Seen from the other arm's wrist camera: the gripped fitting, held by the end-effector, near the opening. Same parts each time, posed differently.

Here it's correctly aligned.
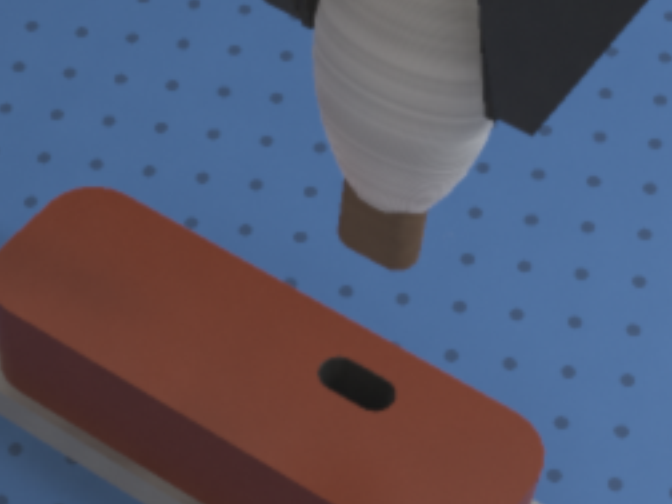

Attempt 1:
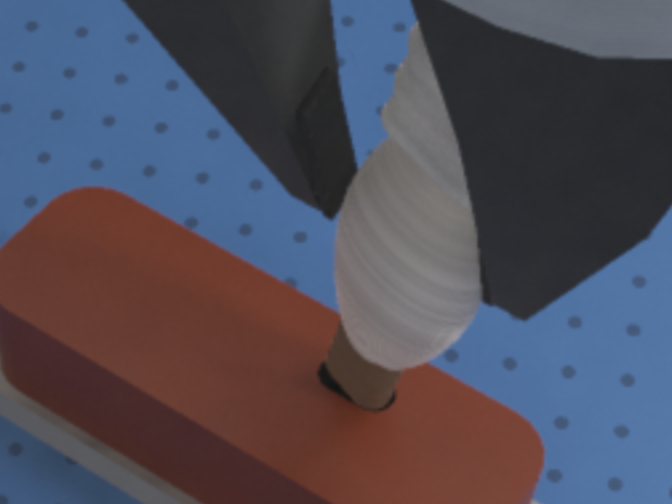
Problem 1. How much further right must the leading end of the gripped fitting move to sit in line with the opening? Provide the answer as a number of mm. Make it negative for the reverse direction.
0.0
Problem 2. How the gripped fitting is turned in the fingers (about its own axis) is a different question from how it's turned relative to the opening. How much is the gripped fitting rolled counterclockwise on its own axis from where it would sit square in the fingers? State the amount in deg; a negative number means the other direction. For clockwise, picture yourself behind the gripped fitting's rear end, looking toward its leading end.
-16
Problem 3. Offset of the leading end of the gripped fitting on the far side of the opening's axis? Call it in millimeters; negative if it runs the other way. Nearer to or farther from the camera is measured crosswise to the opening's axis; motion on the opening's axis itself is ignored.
-0.1
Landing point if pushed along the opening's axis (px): (356, 384)
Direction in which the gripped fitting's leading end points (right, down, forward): [-0.19, 0.45, 0.87]
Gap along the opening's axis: 1.0 mm

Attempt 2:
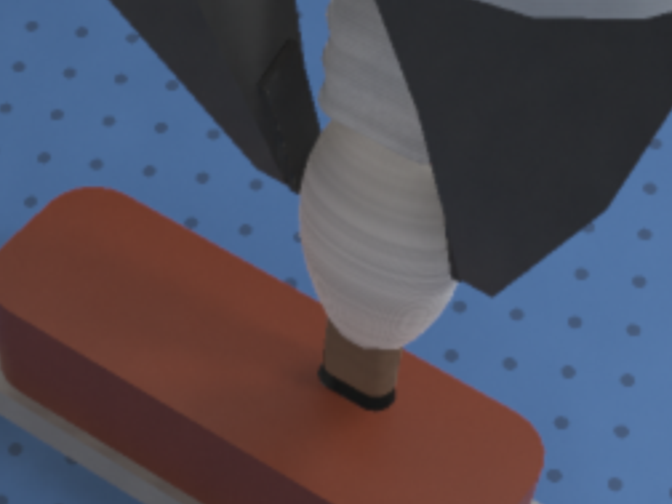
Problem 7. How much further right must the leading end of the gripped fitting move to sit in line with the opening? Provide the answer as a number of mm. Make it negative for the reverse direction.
0.0
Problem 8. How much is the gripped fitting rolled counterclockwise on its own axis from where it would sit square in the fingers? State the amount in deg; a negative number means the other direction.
0
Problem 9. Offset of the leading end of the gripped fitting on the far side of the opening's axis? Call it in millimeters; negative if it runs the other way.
+0.1
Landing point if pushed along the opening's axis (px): (356, 383)
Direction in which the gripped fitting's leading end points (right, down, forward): [-0.05, 0.51, 0.86]
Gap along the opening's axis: 2.7 mm

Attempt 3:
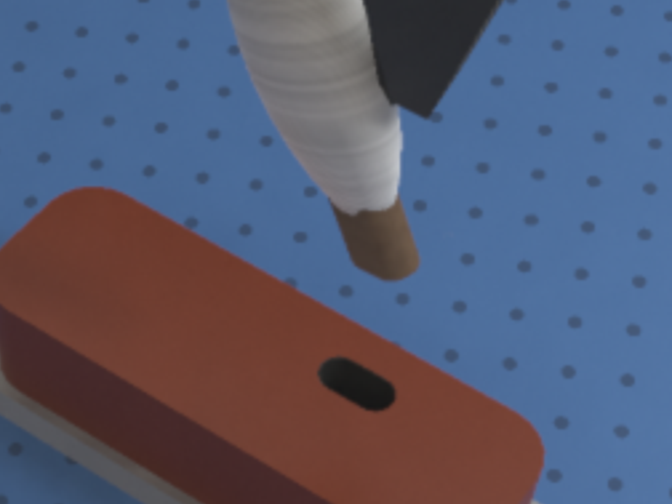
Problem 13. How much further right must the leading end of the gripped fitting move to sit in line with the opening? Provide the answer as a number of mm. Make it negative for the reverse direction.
-1.4
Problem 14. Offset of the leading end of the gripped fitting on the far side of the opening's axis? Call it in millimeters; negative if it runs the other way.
-3.6
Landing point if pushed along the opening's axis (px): (363, 404)
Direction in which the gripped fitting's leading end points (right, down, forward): [0.34, 0.70, 0.63]
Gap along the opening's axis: 30.5 mm

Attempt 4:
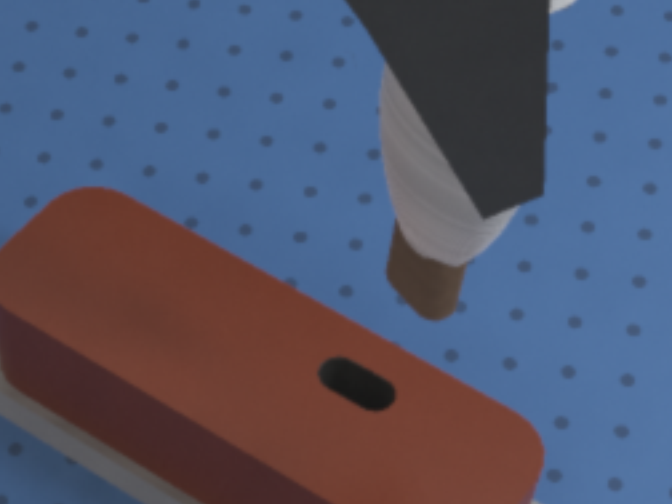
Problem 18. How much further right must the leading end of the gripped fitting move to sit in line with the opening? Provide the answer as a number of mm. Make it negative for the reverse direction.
-6.5
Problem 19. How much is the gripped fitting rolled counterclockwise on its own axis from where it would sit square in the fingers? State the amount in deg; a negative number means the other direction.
+21
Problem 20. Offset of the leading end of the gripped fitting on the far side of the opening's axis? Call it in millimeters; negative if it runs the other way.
-3.7
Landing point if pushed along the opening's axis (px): (397, 410)
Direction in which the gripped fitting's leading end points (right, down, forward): [-0.07, 0.54, 0.84]
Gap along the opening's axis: 26.3 mm

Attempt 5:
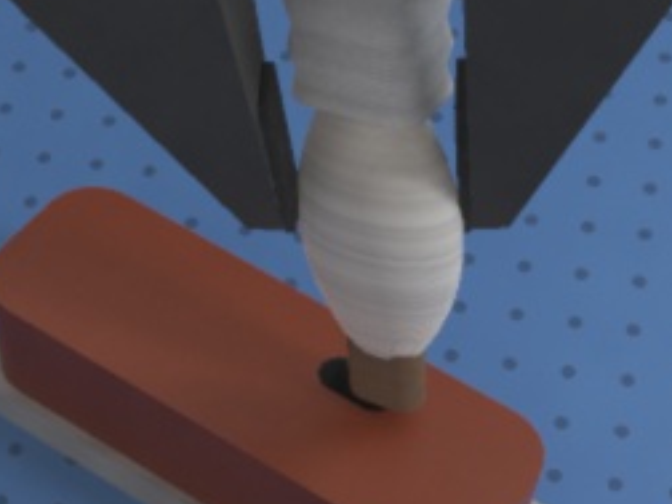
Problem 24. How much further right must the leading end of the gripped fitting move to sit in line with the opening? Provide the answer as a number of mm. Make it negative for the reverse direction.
-4.7
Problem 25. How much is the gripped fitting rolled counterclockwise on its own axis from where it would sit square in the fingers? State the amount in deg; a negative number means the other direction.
-26
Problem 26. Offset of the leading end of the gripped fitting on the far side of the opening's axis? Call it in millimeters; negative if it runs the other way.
-2.5
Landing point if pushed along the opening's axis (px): (386, 402)
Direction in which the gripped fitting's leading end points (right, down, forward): [0.10, 0.65, 0.76]
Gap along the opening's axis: 2.2 mm

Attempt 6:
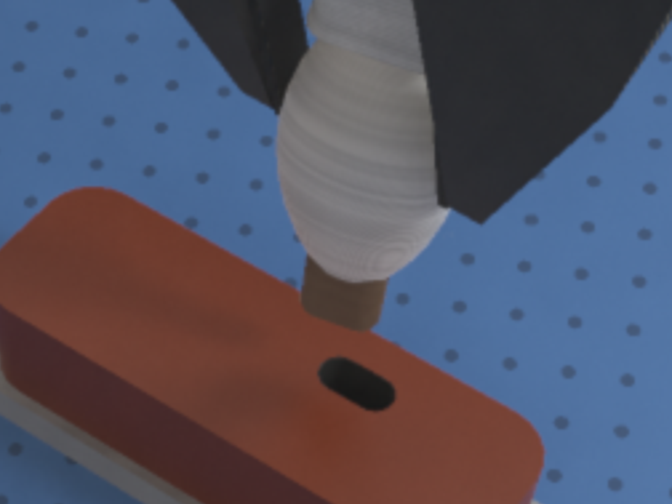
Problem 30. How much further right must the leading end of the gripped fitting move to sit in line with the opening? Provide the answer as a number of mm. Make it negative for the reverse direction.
+3.9
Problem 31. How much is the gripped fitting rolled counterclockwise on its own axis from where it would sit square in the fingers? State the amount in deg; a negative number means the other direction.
+13
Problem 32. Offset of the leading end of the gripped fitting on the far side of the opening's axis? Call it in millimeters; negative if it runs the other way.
+2.4
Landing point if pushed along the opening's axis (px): (332, 367)
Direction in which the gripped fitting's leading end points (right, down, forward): [-0.08, 0.50, 0.86]
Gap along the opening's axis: 13.2 mm

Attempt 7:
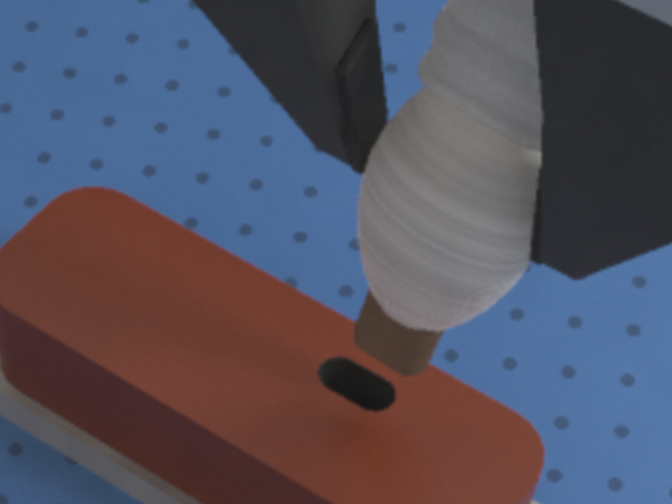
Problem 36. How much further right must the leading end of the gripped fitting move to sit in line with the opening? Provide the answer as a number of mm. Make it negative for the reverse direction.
-3.9
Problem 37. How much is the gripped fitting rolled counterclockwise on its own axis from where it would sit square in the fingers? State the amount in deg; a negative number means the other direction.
-1
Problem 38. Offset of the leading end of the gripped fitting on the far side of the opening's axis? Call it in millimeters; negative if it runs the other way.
-1.8
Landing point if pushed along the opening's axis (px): (381, 397)
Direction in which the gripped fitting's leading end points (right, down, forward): [-0.18, 0.47, 0.87]
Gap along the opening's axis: 11.1 mm
